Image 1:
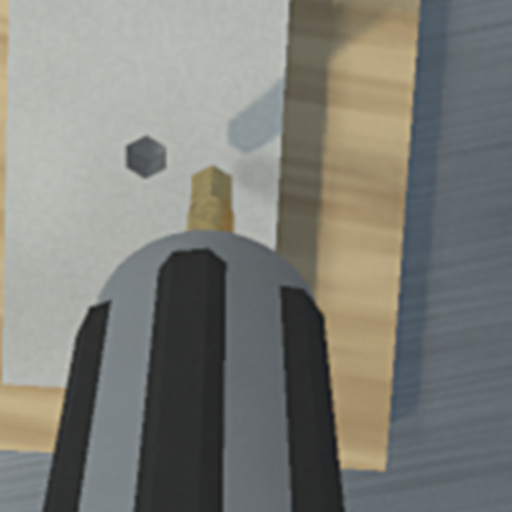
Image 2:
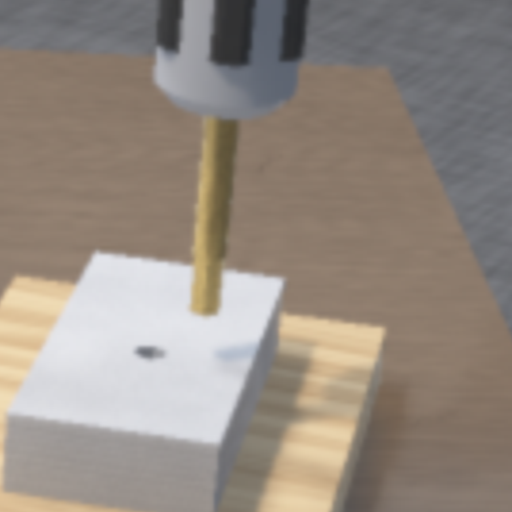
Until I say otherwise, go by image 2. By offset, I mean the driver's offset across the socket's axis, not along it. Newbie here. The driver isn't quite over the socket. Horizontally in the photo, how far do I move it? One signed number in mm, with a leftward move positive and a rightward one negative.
+8.3 mm
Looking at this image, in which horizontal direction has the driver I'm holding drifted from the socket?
To the right.
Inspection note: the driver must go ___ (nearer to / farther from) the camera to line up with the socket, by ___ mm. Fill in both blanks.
Farther from, 0.9 mm
